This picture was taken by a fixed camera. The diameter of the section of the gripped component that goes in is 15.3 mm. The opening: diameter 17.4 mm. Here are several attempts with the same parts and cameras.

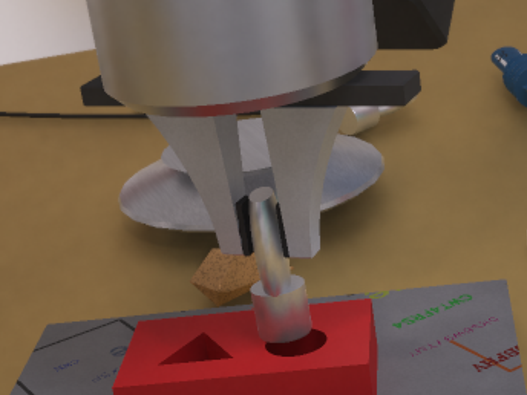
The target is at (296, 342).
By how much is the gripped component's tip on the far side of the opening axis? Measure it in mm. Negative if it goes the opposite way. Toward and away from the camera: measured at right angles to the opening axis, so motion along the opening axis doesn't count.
+5.1
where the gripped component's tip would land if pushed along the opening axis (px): (286, 335)
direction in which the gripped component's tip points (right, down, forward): [0.15, 0.93, 0.34]

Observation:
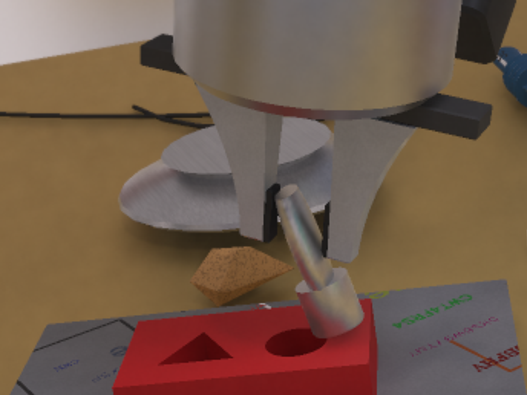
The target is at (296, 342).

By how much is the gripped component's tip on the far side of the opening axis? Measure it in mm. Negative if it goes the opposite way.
+1.1
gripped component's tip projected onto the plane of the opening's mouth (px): (340, 333)
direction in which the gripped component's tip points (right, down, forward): [0.35, 0.90, 0.27]
